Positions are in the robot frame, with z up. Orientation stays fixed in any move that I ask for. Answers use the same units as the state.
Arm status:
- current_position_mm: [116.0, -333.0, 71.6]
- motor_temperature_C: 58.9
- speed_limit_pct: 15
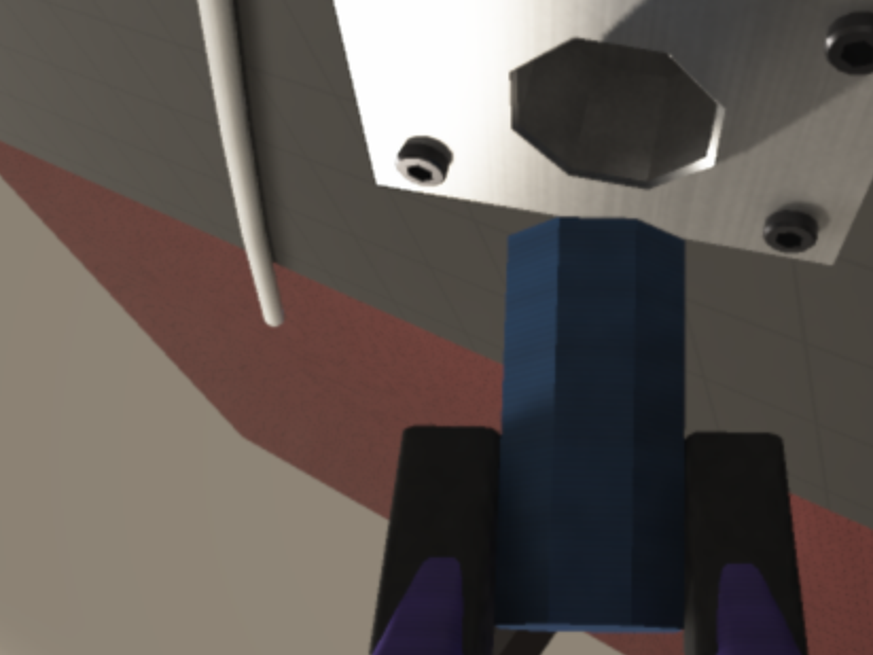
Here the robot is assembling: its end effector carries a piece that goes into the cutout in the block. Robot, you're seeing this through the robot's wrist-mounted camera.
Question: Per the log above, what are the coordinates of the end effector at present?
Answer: [116.0, -333.0, 71.6]

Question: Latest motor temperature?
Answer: 58.9 C
